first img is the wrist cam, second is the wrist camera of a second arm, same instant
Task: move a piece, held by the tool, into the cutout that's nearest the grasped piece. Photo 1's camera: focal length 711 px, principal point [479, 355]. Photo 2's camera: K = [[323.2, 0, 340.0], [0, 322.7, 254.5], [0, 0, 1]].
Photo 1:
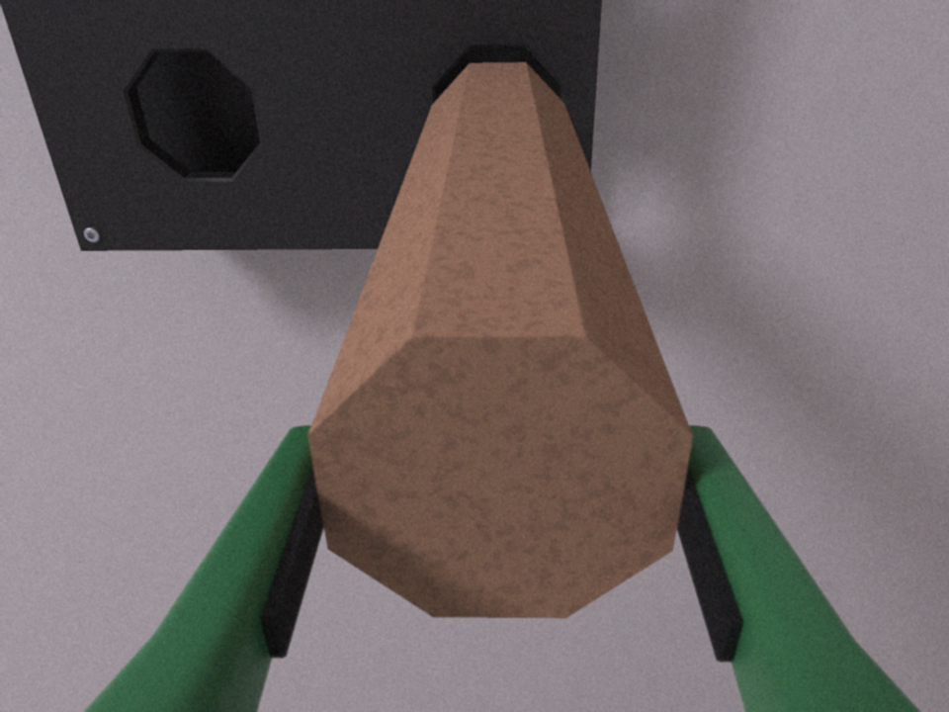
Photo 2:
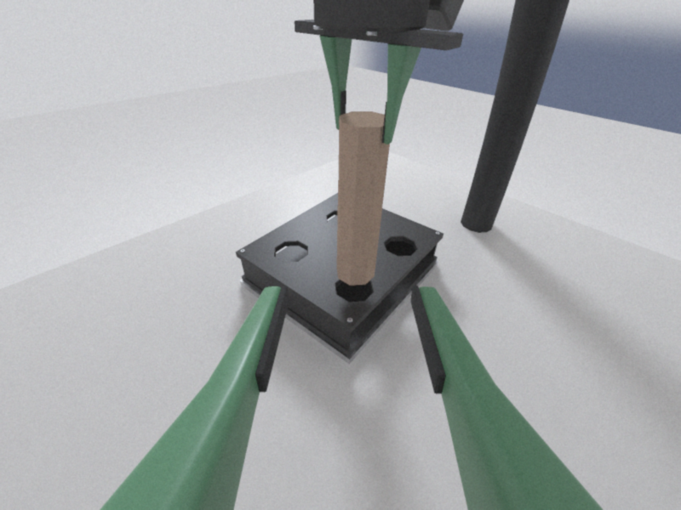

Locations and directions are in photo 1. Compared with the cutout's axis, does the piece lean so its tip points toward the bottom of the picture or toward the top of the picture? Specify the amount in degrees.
0 deg
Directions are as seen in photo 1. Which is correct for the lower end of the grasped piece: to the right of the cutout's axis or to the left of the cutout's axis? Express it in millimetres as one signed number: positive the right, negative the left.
0
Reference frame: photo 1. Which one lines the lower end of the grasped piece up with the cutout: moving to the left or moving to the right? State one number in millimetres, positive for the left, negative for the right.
0
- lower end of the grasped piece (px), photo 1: [498, 132]
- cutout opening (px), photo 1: [498, 114]
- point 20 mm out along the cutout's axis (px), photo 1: [498, 132]
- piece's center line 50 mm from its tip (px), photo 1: [498, 196]
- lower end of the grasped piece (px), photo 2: [355, 272]
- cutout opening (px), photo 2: [354, 287]
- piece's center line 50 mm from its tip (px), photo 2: [358, 226]
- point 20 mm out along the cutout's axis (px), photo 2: [355, 271]
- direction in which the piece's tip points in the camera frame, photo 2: [-0.02, 0.77, 0.64]
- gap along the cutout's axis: 20 mm
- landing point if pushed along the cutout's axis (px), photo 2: [354, 287]
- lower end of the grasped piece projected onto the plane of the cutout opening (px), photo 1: [498, 114]
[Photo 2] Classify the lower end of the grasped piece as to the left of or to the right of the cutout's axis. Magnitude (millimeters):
0 mm
